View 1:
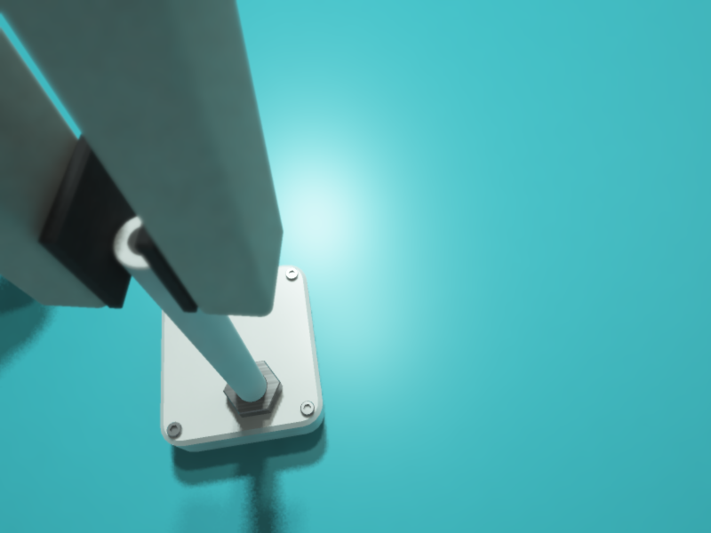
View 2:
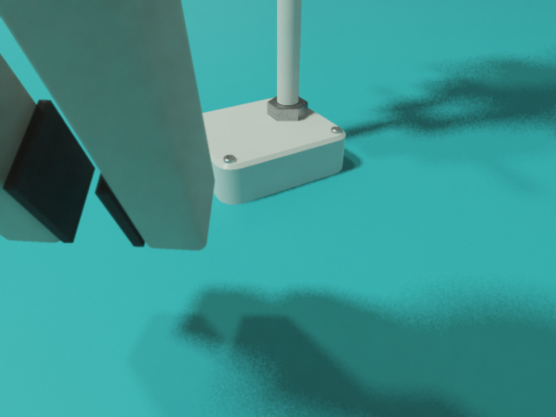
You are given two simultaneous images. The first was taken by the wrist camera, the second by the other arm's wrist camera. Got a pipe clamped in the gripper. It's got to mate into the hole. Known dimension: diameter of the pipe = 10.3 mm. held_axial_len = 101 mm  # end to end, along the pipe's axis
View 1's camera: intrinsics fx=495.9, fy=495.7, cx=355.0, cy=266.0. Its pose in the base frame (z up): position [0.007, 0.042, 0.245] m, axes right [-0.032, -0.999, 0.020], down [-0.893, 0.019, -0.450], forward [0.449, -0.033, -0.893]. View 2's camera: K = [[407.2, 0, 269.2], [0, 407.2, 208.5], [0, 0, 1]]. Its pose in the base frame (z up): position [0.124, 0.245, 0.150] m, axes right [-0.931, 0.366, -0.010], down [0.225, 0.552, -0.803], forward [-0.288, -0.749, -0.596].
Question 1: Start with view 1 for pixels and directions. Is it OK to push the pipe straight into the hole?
Yes. It's lined up and straight, so guide it straight in.
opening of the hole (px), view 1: (251, 386)
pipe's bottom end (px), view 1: (251, 386)
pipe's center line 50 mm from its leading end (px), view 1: (218, 340)
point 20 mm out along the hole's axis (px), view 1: (240, 371)
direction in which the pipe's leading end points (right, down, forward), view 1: [-0.02, 0.45, 0.89]
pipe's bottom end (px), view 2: (287, 101)
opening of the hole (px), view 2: (287, 101)
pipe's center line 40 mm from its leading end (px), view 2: (289, 10)
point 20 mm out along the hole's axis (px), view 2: (288, 58)
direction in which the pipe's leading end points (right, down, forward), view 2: [0.01, 0.80, 0.60]
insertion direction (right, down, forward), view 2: [0.01, 0.80, 0.60]
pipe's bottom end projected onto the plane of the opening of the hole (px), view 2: (287, 101)
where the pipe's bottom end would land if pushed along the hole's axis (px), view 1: (251, 386)
